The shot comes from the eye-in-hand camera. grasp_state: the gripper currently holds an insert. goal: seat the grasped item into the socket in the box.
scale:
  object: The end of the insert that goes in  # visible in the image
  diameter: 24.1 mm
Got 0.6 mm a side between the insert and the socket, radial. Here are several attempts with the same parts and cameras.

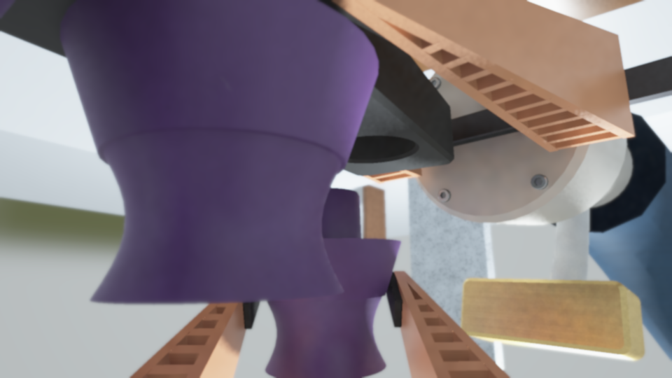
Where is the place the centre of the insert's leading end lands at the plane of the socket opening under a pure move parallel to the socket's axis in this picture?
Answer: (321, 167)

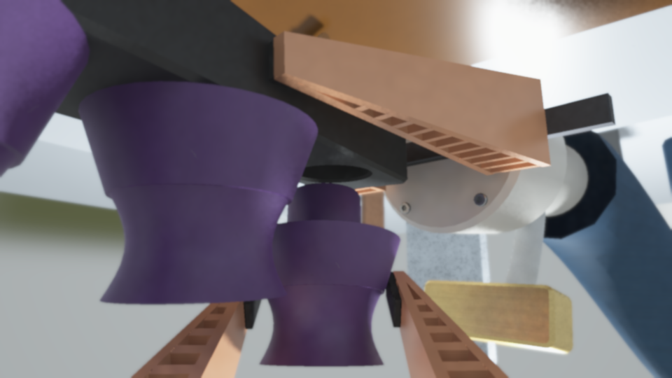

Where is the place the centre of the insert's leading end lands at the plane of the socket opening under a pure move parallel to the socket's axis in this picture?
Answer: (324, 175)
